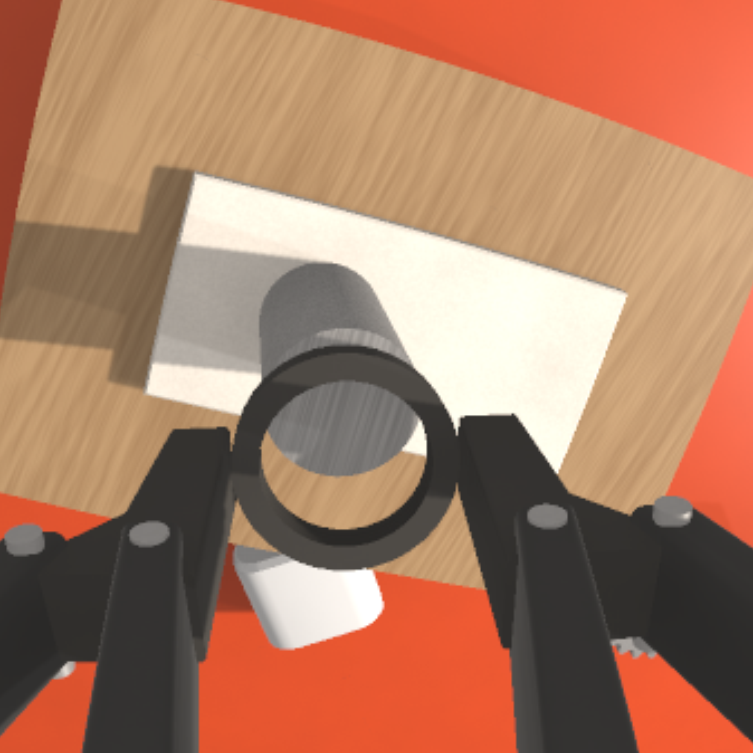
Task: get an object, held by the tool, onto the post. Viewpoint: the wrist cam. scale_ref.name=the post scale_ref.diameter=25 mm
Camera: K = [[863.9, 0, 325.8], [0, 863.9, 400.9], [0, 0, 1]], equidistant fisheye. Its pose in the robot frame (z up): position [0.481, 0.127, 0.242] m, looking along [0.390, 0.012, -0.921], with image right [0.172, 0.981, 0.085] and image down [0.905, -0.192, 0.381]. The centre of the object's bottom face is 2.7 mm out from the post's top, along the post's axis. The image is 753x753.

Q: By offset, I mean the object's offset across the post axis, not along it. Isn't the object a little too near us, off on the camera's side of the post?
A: No

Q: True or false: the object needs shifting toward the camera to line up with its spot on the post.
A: True

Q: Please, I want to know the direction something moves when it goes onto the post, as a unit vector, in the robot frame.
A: [0.00, 0.00, -1.00]

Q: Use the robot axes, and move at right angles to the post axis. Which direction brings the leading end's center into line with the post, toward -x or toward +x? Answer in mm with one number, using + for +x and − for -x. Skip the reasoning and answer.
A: -7

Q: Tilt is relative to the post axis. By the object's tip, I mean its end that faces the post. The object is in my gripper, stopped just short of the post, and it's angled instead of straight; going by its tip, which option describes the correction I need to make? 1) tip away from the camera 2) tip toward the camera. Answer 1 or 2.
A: 2

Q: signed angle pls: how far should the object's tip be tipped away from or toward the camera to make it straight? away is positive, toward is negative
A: -9°

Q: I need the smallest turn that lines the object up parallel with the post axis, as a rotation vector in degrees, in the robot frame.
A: [-2, 8, 0]

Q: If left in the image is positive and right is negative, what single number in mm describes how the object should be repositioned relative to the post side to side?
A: -2 mm

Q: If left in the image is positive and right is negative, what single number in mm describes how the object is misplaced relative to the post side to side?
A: +2 mm

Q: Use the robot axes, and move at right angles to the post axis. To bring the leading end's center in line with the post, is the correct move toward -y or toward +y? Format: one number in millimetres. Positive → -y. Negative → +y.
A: -1

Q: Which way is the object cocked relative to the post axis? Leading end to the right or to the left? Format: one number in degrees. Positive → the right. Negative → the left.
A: 1
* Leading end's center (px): (344, 452)
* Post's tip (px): (343, 405)
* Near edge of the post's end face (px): (324, 331)
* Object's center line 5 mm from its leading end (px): (345, 462)
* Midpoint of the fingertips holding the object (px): (345, 460)
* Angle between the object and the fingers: 8 deg
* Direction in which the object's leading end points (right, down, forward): [-0.03, -0.25, 0.97]
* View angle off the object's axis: 18 deg
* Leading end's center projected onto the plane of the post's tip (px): (342, 445)
